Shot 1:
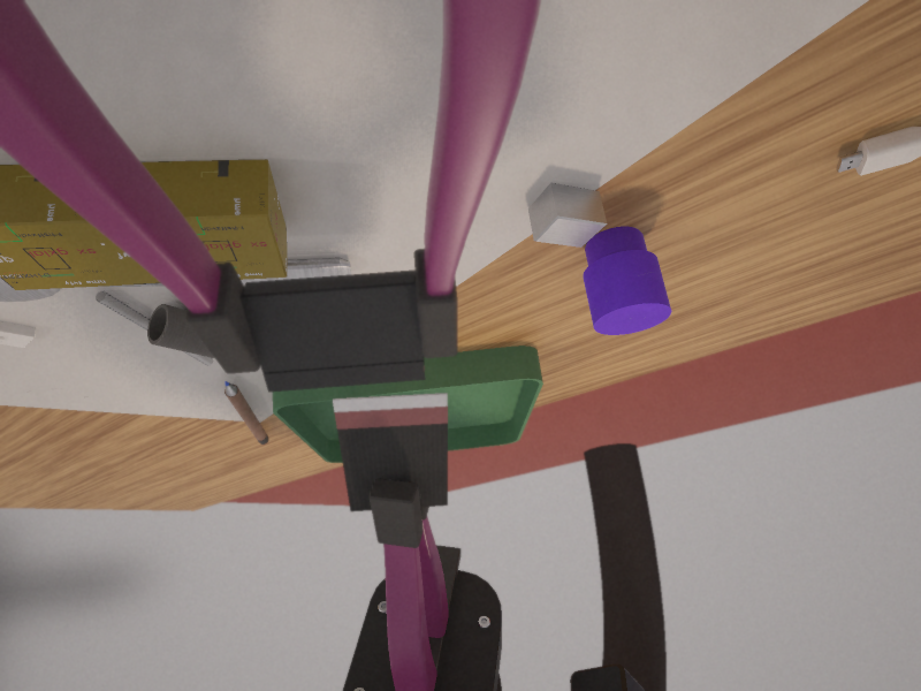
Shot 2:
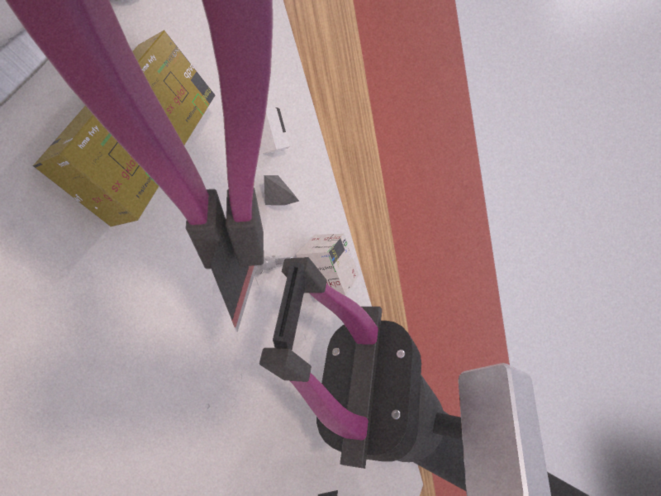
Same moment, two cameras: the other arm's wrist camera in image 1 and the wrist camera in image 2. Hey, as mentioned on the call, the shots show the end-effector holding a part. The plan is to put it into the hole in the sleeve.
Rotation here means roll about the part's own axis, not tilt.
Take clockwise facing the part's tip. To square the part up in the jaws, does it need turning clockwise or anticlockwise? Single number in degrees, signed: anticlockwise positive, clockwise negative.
-14.9
